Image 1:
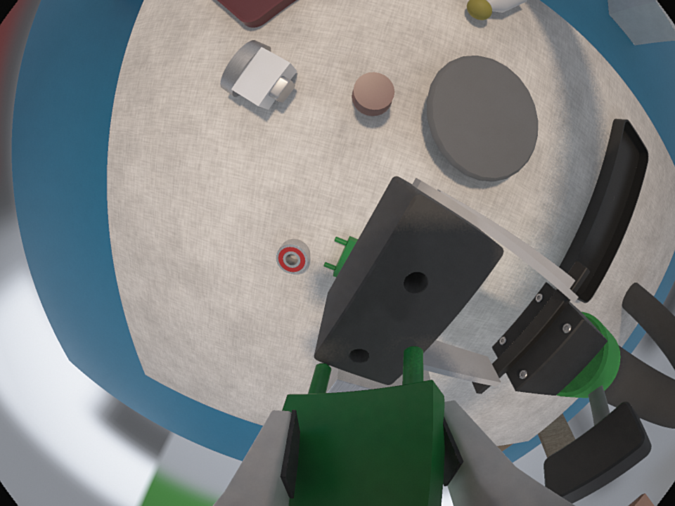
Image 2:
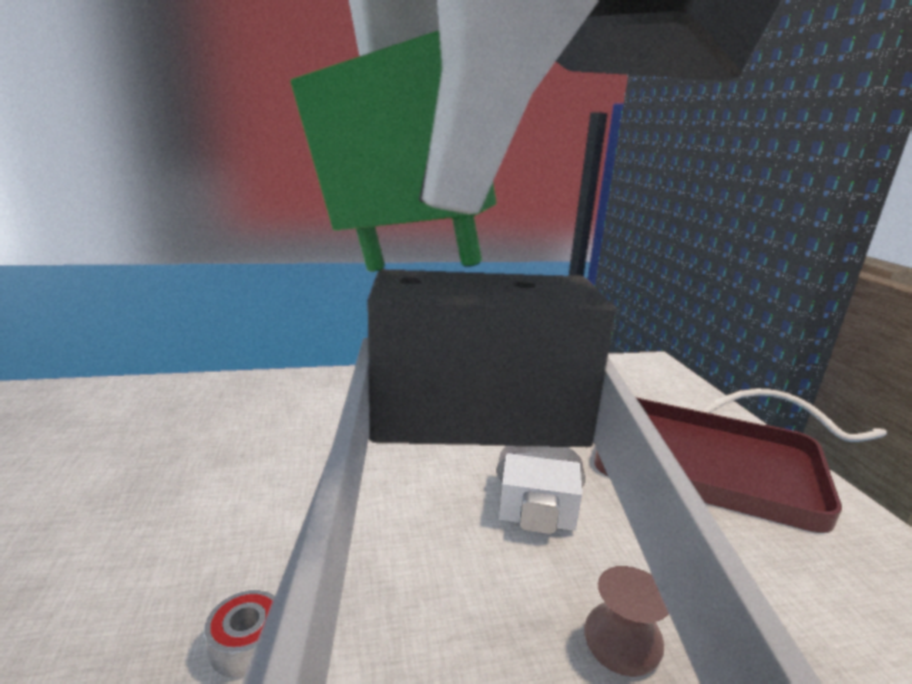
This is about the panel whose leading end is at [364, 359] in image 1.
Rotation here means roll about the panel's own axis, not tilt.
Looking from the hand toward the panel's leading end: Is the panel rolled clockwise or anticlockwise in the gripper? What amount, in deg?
anticlockwise, 33°
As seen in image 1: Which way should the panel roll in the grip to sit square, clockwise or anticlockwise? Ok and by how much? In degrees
clockwise, 33°
